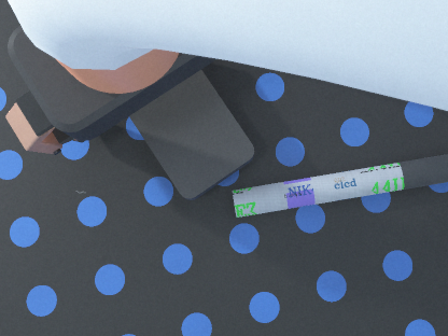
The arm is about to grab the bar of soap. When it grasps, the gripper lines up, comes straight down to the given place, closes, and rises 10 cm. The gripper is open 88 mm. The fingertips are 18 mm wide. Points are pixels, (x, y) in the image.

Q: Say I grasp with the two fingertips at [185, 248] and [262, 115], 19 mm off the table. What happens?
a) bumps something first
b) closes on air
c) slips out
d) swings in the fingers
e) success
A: c
